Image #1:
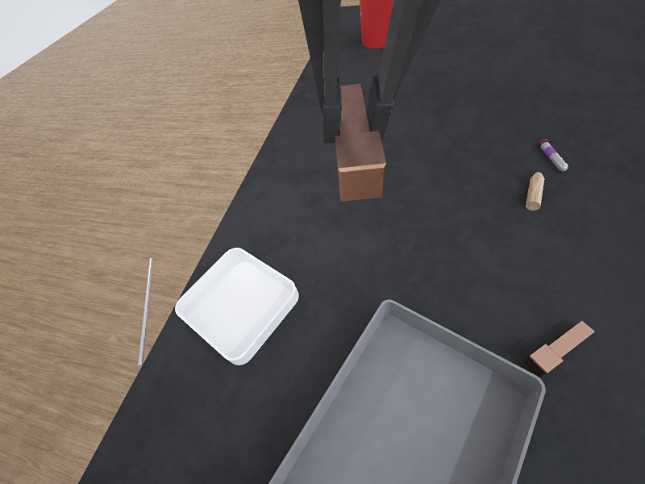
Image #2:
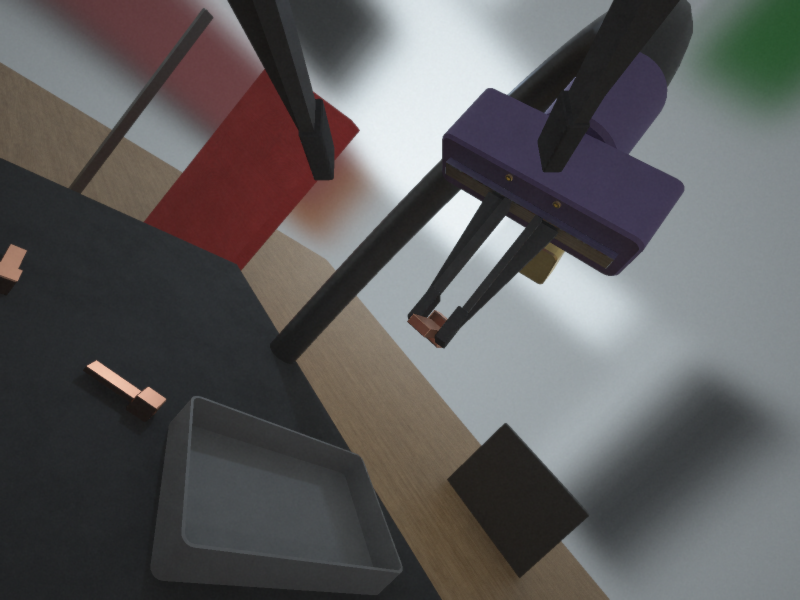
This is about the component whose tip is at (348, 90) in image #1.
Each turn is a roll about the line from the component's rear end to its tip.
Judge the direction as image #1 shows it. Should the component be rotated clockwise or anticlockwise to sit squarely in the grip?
clockwise
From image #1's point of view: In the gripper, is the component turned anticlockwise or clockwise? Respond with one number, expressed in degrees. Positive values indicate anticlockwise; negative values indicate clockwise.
5.3
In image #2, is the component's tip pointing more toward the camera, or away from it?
toward
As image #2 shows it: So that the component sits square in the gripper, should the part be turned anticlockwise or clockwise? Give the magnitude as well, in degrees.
anticlockwise, 5.3 degrees
